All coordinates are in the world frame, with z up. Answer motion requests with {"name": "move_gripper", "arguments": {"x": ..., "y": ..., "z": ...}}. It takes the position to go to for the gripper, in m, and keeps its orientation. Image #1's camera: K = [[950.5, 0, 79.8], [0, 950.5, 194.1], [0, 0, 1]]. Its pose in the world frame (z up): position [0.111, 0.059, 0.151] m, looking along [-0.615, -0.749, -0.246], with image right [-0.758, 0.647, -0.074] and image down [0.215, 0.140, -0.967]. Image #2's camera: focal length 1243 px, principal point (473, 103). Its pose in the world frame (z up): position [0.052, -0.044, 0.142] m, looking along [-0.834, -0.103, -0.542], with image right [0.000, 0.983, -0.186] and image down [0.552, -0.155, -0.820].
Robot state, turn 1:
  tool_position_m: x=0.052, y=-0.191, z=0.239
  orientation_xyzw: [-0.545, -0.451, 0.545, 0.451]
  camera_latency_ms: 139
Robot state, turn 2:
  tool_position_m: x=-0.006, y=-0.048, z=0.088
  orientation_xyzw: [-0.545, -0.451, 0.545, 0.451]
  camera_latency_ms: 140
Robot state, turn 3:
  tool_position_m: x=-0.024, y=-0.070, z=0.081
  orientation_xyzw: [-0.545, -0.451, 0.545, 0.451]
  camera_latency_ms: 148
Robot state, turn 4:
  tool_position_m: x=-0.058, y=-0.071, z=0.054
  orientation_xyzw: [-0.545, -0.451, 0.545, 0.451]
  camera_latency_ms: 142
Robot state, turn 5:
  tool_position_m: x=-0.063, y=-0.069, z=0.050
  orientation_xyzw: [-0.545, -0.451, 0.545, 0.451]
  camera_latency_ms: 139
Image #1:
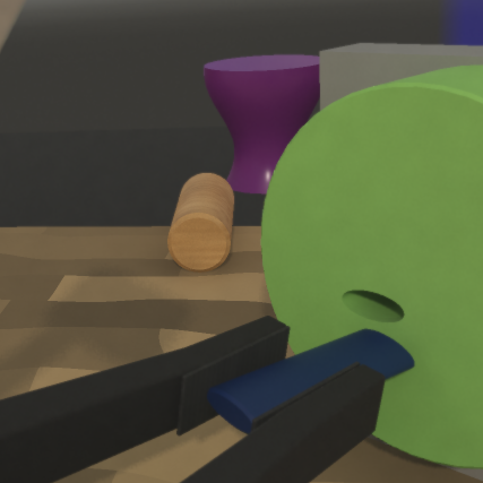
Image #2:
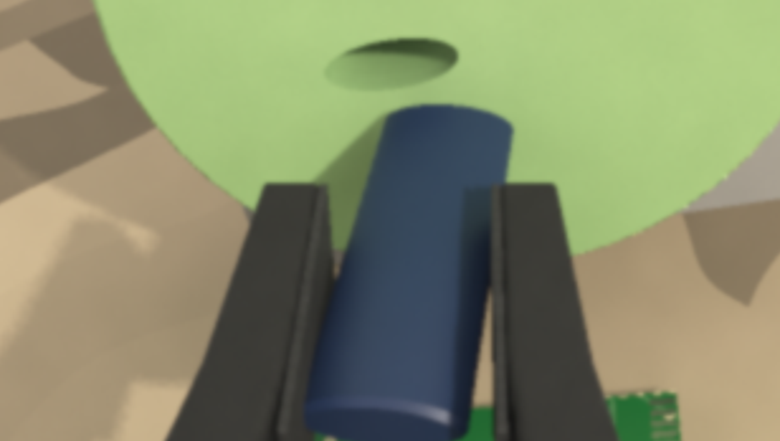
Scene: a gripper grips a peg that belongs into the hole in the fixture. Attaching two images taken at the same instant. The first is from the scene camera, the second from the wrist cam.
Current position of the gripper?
x=-0.063, y=-0.069, z=0.050

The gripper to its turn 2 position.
{"name": "move_gripper", "arguments": {"x": -0.006, "y": -0.048, "z": 0.088}}

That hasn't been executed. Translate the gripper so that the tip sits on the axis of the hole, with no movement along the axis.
{"name": "move_gripper", "arguments": {"x": -0.063, "y": -0.075, "z": 0.059}}
